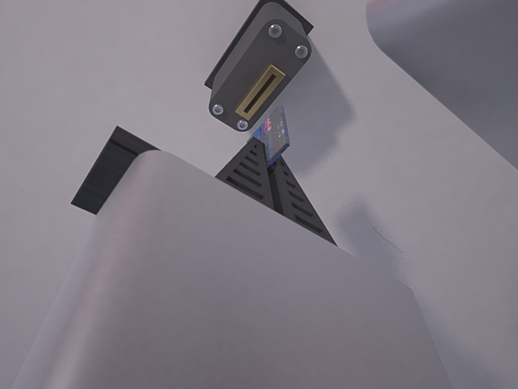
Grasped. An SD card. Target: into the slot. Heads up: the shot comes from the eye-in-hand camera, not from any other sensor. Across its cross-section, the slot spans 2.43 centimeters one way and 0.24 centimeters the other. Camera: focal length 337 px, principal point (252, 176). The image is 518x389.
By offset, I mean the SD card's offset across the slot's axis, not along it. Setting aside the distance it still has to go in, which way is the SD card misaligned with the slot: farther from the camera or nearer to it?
Farther
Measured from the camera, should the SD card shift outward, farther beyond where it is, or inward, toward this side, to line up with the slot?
Inward
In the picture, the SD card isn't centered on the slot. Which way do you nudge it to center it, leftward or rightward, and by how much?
Leftward, 2 mm
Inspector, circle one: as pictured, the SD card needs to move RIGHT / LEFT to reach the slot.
Left
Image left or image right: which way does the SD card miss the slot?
Image right
